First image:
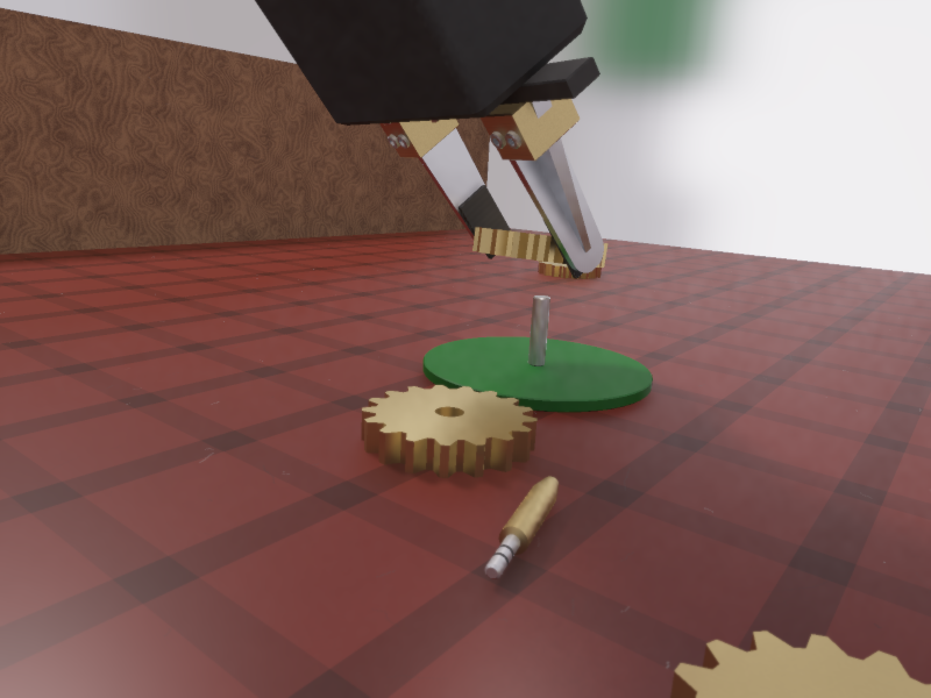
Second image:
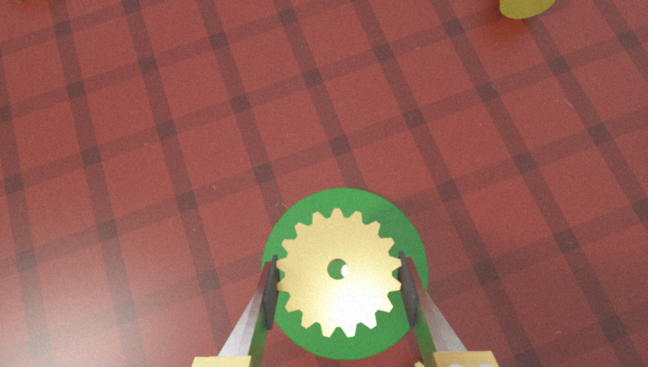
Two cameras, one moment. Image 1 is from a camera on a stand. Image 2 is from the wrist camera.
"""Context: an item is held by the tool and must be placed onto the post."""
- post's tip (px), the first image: (541, 296)
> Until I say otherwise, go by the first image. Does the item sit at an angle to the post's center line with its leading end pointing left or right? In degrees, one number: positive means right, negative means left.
-3
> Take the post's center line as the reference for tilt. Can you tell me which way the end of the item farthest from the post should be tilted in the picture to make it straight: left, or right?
Left
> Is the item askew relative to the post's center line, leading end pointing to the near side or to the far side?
near side
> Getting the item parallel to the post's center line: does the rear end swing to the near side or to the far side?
near side
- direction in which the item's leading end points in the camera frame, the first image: [-0.12, 0.98, 0.17]
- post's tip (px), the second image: (347, 271)
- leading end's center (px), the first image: (537, 259)
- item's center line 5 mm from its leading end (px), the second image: (338, 270)
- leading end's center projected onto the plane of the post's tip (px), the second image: (338, 271)
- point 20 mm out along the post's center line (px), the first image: (546, 247)
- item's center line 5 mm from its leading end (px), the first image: (539, 246)
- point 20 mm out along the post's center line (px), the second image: (348, 271)
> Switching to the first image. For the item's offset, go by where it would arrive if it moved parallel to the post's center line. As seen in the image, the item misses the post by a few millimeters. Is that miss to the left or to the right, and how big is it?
To the left, 3.0 mm
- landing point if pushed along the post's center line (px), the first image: (534, 294)
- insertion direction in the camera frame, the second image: [0.04, 0.24, 0.97]
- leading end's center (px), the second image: (338, 271)
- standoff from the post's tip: 14.8 mm
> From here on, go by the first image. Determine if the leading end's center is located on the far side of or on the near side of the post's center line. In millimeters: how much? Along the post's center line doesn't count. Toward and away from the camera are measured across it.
3.4 mm to the far side
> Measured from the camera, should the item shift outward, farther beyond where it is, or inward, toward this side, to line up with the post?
Inward
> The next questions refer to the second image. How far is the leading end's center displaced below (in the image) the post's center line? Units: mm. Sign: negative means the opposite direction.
0.2
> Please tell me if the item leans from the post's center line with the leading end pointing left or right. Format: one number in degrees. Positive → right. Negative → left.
2
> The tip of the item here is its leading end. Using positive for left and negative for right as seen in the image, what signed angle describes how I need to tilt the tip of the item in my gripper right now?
2°
